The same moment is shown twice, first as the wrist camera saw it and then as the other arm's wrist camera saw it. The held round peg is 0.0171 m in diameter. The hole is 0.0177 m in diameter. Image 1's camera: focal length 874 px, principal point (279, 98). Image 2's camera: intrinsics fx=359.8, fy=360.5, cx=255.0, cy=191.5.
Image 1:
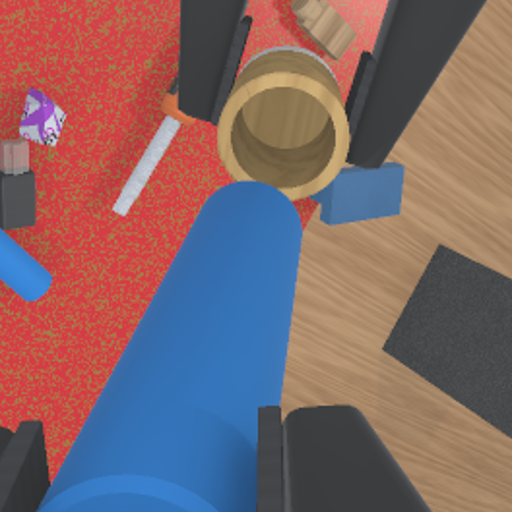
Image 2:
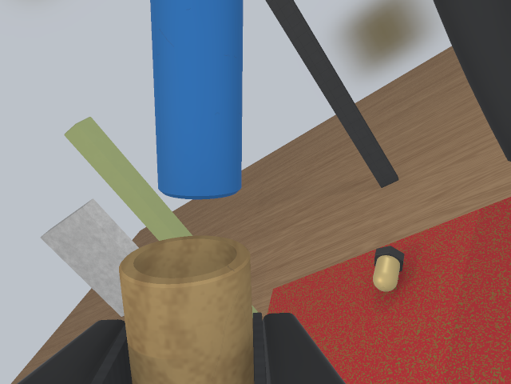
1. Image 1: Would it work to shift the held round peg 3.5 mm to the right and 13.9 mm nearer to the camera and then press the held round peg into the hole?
Not yet. Swing the held round peg's tail end 3° to the right, pivoting on its tip. Then make that move, and slide it straight in.
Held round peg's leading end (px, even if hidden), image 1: (249, 230)
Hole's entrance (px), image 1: (283, 138)
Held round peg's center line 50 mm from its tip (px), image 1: (201, 377)
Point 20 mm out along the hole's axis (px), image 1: (280, 169)
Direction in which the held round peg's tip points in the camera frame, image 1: [0.07, -0.16, 0.98]
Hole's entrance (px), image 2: (186, 255)
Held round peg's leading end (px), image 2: (200, 190)
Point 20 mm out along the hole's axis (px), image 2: (177, 140)
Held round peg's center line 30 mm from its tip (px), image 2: (198, 37)
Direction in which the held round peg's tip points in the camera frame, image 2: [-0.02, 0.98, 0.22]
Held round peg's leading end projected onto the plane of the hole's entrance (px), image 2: (203, 230)
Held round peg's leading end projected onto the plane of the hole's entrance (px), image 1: (252, 213)
